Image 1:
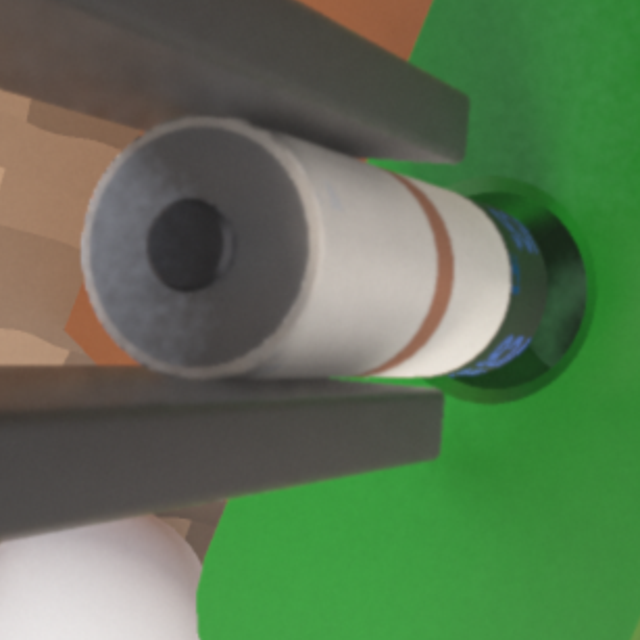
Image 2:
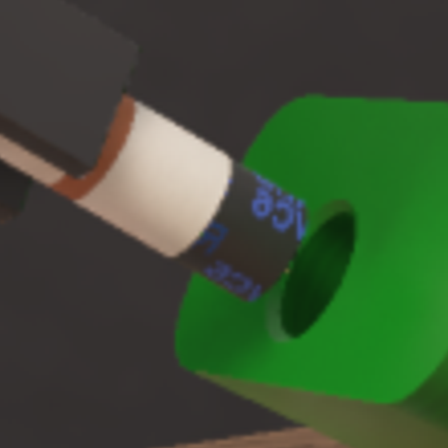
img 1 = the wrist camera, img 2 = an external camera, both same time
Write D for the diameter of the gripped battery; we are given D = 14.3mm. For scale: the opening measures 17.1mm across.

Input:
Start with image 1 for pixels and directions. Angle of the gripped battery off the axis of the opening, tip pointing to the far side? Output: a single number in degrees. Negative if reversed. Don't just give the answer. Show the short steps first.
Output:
If it were straight, the gripped battery would be seen about 22° from end-on
It's seen about 17° from end-on
Its tail end leans 22 - 17 = 5° to the near side, so its tip points to the far side
Answer: 5
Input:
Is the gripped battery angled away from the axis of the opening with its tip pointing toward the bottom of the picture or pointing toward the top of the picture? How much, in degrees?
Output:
Down, 1°
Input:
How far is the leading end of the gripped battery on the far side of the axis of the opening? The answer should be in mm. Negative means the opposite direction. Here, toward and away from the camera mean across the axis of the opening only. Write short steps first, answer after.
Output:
Image 1: tip at x=464, y=288, opening at x=487, y=289
Image 2: tip at x=275, y=252, opening at x=311, y=270
Let g be the gap along the axis, d the offset away from image 1's camera, and s the offset downward in image 1
s ≈ 0.0 mm
In image 1 it looks 1.9 mm out along the axis: 0.36 g + 0.93 d = 1.9
In image 2 it looks 4.9 mm out along the axis: 0.91 g - 0.19 d - 0.36 s = 4.9
Solving: g = 5.4 mm, d = 0.0 mm
Answer: 0.0
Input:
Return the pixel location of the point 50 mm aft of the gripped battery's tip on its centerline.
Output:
x=196, y=246
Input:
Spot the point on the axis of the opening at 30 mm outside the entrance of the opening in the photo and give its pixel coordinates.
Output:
x=330, y=277
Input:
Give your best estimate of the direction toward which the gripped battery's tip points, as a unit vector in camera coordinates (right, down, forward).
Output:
[0.29, 0.05, 0.95]
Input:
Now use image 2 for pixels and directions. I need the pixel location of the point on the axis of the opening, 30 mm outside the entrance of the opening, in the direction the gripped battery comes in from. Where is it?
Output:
x=109, y=170
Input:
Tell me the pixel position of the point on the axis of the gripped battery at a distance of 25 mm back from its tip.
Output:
x=110, y=154
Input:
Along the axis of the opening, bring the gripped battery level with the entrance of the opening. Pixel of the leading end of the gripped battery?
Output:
x=311, y=270
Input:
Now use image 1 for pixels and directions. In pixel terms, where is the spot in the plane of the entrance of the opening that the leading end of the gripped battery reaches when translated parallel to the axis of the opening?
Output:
x=488, y=290
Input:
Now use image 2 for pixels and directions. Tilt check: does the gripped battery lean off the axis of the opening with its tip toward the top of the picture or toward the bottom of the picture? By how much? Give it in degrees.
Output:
Down, 4°
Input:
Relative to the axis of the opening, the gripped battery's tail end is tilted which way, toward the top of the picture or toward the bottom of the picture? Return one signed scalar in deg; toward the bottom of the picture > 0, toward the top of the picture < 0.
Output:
-4
